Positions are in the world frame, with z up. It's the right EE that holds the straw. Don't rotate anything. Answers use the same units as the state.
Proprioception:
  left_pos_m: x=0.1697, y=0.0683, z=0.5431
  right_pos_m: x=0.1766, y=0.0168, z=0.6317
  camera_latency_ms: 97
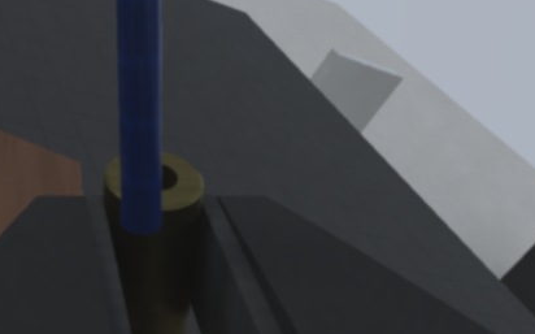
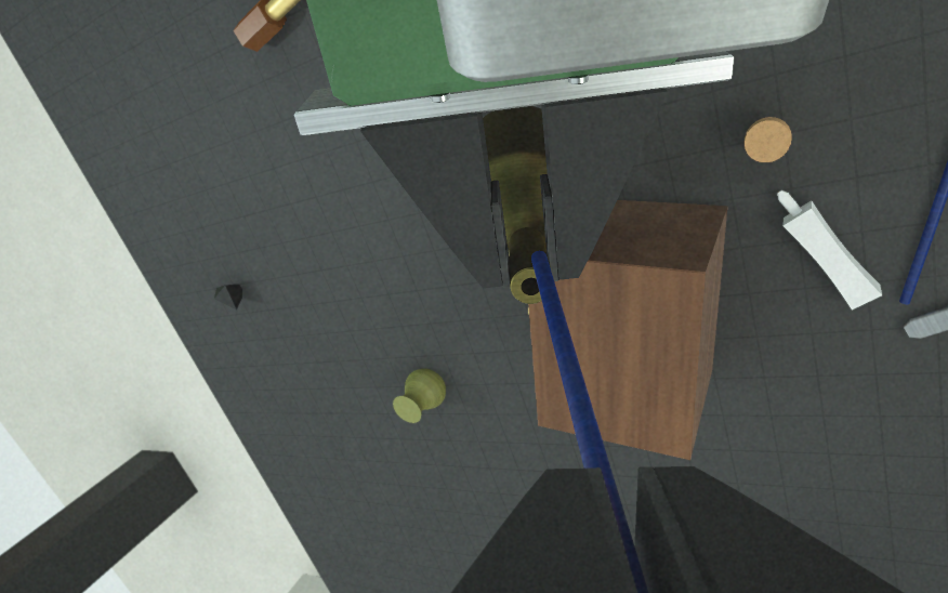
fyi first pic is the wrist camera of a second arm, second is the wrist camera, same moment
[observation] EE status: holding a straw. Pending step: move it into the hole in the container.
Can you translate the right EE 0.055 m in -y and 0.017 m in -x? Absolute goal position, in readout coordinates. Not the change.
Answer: x=0.1596, y=-0.0382, z=0.6317
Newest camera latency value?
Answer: 97 ms
